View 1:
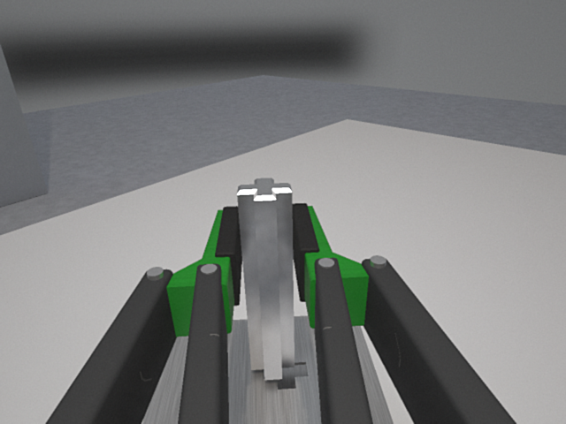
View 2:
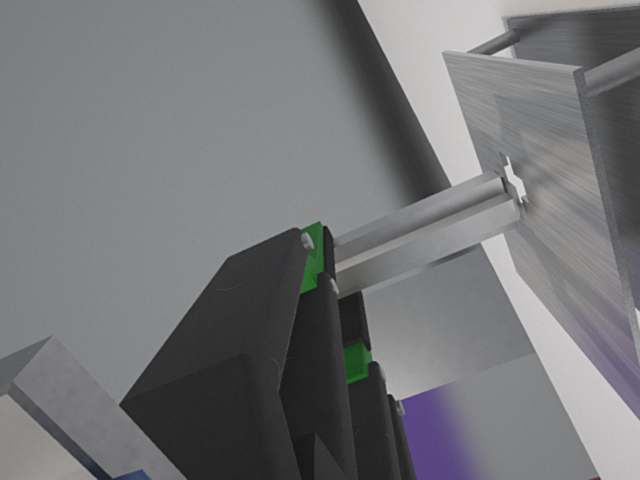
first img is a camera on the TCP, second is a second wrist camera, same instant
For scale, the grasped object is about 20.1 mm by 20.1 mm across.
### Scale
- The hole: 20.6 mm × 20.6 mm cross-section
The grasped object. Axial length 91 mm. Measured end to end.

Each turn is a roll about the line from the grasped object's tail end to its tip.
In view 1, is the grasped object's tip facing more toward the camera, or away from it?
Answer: Away
